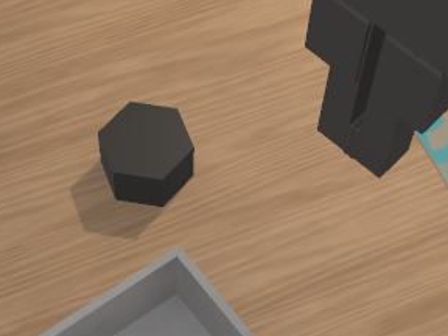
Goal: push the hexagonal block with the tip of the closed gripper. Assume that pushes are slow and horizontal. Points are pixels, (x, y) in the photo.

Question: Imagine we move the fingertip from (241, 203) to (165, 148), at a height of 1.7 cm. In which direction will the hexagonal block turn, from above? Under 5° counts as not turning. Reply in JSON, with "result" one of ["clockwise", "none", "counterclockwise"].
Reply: {"result": "counterclockwise"}
